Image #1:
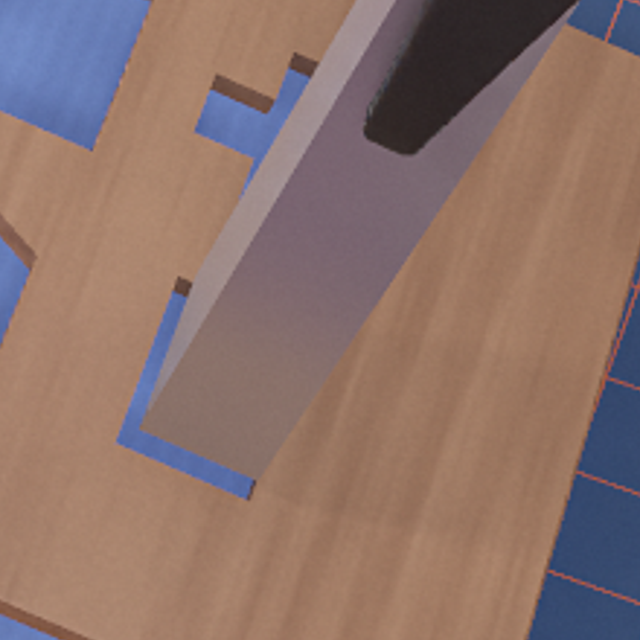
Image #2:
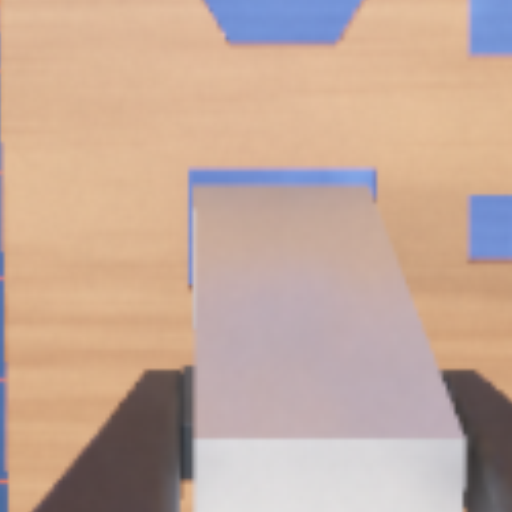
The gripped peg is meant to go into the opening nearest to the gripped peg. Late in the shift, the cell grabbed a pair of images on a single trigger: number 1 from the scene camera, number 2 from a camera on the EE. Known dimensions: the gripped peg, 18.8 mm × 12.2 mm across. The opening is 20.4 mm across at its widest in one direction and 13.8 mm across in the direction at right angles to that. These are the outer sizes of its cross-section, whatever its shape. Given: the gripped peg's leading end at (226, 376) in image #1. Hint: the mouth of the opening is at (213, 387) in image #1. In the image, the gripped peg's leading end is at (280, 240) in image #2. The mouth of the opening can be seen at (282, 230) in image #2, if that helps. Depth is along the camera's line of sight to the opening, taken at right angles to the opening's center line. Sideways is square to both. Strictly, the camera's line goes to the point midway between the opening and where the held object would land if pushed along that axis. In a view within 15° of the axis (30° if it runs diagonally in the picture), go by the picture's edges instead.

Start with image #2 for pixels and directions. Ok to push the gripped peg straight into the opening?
Yes. It's lined up and straight, so slide it straight in.
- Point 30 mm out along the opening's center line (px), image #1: (314, 225)
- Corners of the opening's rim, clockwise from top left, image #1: (178, 275), (308, 333), (249, 501), (115, 442)
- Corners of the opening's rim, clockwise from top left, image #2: (188, 168), (377, 168), (374, 291), (188, 291)
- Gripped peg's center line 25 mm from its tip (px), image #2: (291, 301)
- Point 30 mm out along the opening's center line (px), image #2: (295, 302)
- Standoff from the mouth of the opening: 3 mm
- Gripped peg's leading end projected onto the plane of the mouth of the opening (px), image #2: (279, 234)
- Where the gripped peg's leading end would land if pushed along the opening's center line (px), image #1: (217, 391)
